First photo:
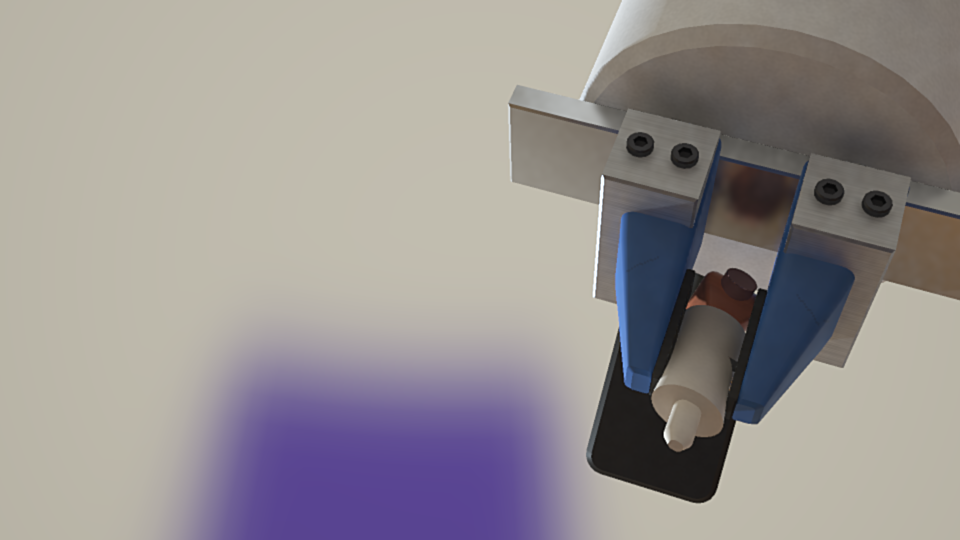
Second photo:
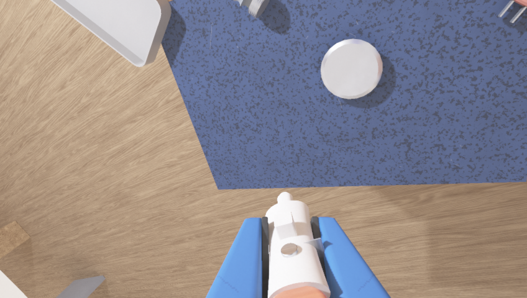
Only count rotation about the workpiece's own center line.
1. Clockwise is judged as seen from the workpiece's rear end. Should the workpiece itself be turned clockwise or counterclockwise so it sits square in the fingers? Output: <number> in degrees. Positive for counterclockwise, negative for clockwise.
-17
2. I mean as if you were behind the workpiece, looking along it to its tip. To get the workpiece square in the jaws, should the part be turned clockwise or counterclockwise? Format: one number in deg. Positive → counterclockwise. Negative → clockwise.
-17
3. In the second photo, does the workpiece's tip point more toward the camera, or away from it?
Away
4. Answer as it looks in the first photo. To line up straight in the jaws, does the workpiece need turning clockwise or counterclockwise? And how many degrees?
Counterclockwise, 17 degrees
